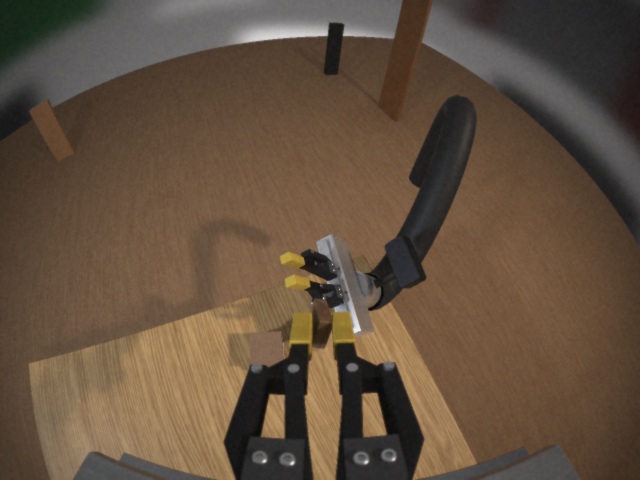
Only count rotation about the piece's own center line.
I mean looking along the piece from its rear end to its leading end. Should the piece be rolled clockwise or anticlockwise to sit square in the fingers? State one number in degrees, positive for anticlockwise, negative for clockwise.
17

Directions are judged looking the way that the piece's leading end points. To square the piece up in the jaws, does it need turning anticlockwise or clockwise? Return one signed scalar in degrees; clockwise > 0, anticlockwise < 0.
-17

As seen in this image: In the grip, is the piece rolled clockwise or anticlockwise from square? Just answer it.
Clockwise
